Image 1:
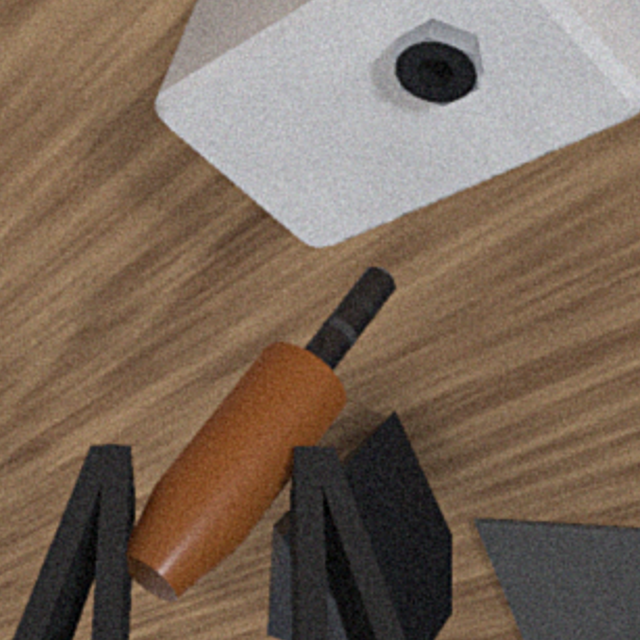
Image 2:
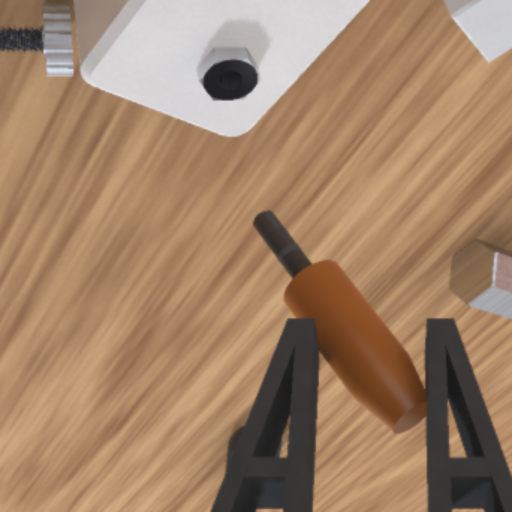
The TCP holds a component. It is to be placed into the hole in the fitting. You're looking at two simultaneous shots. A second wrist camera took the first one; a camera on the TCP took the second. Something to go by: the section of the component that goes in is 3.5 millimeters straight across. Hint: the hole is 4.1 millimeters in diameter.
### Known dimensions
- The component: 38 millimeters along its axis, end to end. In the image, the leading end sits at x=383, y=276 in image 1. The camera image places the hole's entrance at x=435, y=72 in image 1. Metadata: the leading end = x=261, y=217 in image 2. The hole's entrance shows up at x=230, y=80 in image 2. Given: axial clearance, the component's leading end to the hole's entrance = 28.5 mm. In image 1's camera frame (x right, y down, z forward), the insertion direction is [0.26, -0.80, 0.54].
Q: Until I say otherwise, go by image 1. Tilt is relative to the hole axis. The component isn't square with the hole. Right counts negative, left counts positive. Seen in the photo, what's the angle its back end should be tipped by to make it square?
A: -19°
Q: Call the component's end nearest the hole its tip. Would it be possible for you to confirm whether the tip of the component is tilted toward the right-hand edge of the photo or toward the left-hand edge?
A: It is tilted toward the right-hand edge.
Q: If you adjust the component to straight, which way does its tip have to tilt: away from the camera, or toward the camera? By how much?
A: Away from the camera, 2 degrees
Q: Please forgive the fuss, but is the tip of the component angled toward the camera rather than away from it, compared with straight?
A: Yes
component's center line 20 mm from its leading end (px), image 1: x=268, y=424
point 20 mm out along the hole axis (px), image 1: x=400, y=211
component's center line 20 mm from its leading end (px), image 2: x=335, y=315
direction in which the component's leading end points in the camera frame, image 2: [-0.56, -0.67, 0.48]
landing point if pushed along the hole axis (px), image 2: x=230, y=80
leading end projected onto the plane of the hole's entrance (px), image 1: x=435, y=72
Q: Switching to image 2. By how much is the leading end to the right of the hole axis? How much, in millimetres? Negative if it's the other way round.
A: 0.0
